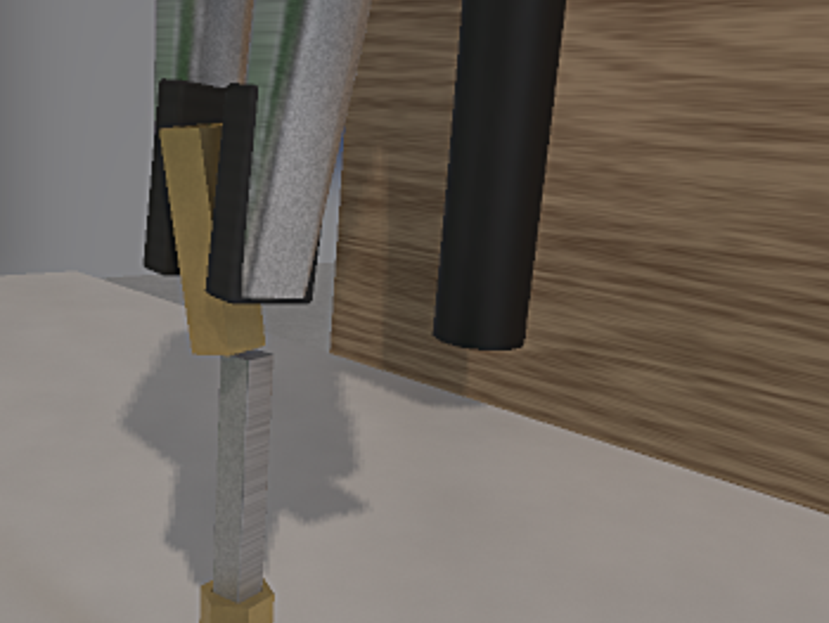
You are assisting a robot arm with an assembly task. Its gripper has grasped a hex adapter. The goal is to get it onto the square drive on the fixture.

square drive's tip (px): [247, 353]
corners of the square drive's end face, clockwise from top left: [219, 352], [246, 346], [275, 354], [248, 360]
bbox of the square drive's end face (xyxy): [219, 346, 275, 360]
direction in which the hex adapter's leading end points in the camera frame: [0.07, 0.95, 0.30]
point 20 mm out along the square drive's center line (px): [252, 231]
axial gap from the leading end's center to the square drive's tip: 2 mm
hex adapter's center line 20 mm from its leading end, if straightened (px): [233, 218]
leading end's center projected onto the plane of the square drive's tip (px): [228, 357]

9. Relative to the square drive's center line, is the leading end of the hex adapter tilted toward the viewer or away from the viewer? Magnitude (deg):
2 deg away

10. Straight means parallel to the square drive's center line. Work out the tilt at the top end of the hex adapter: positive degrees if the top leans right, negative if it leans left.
-9°

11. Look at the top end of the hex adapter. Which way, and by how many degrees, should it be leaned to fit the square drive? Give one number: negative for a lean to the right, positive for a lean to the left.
-9°

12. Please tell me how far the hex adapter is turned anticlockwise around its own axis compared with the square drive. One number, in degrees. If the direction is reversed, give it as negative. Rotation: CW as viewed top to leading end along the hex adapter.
-16

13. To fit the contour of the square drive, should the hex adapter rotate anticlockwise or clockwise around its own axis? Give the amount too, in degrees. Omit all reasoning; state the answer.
16 deg anticlockwise
